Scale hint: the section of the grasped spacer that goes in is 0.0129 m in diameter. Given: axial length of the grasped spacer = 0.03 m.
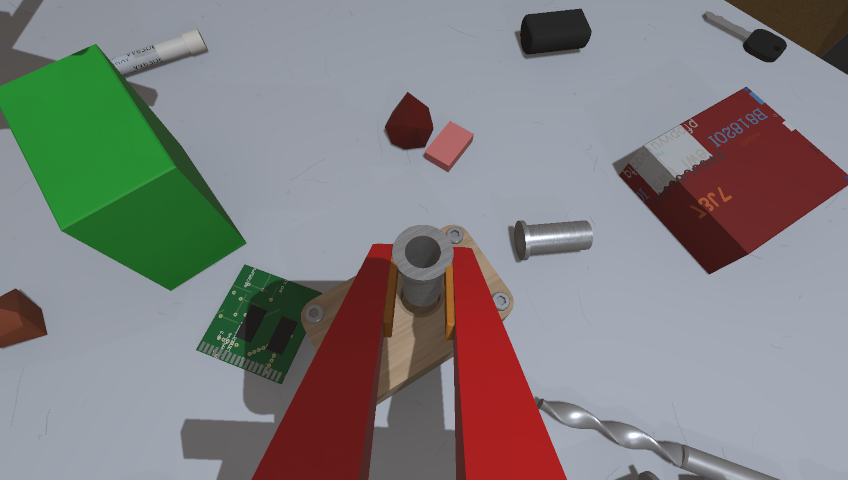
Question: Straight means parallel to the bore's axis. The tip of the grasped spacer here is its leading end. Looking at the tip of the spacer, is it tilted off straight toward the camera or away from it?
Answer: Toward
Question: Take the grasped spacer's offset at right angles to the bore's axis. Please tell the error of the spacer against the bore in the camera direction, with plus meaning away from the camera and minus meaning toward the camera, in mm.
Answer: -1.3 mm
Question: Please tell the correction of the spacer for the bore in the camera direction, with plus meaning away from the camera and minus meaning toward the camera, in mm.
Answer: +1.3 mm
